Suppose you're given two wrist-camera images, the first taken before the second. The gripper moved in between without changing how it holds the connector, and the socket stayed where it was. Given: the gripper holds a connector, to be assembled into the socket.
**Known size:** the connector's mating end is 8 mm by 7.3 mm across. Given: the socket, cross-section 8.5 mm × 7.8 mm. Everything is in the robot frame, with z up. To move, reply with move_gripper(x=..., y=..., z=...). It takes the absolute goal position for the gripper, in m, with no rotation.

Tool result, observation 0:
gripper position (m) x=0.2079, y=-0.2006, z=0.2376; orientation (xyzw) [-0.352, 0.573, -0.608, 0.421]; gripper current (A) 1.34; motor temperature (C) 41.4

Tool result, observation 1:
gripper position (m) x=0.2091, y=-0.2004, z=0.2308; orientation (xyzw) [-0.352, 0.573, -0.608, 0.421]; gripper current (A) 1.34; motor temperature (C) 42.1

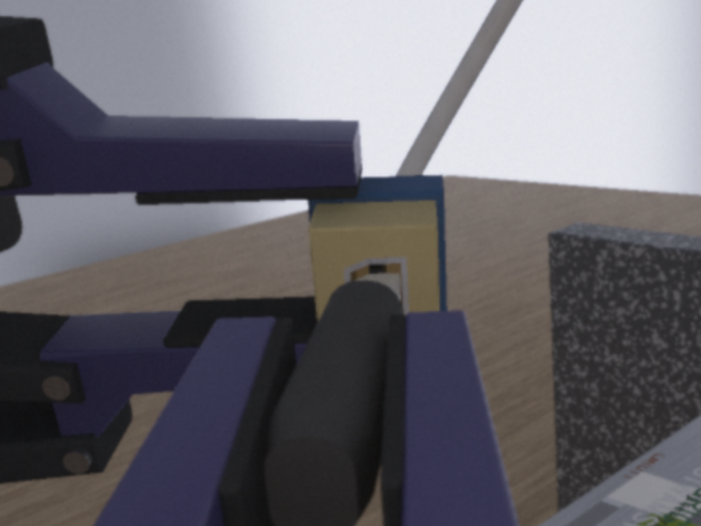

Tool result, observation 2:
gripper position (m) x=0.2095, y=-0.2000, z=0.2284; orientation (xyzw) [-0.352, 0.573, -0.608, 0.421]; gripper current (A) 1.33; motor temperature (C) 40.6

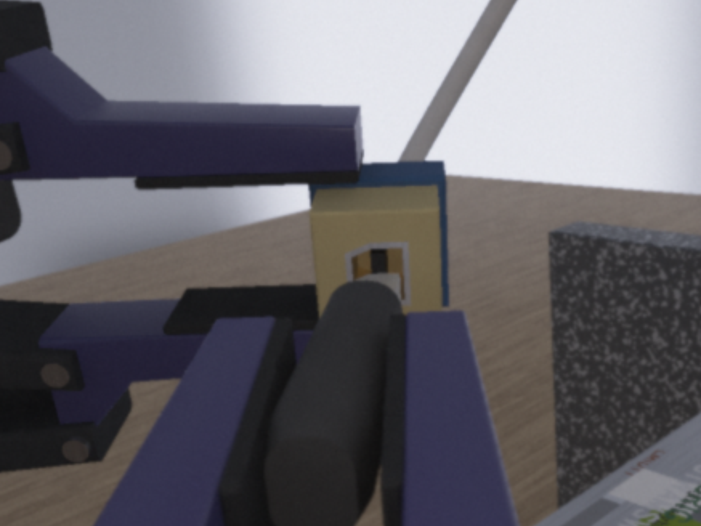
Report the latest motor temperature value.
40.6 C
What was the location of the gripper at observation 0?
x=0.2079, y=-0.2006, z=0.2376
